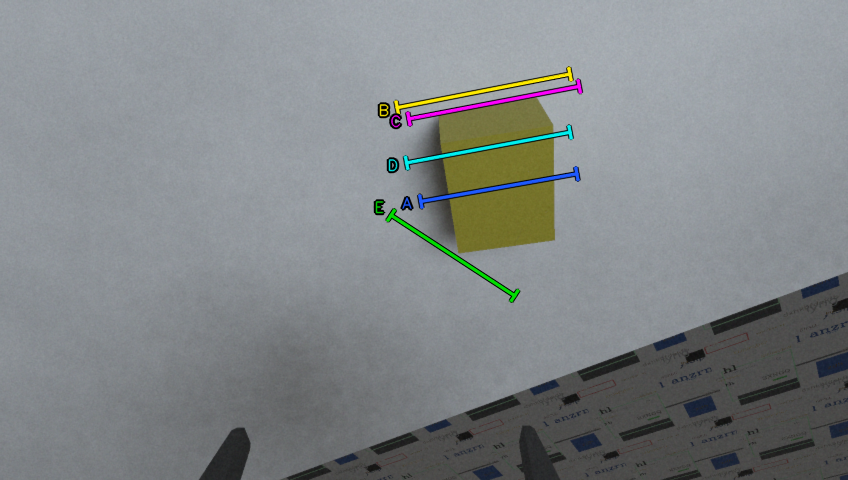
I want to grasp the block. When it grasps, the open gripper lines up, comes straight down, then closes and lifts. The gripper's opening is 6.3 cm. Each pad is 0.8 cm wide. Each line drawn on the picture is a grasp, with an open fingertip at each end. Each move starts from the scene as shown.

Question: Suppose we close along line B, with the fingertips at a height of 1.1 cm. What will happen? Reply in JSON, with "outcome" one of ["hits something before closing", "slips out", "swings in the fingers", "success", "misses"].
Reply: {"outcome": "misses"}

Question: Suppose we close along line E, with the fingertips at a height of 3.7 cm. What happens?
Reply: The fingers miss it, and close on air.
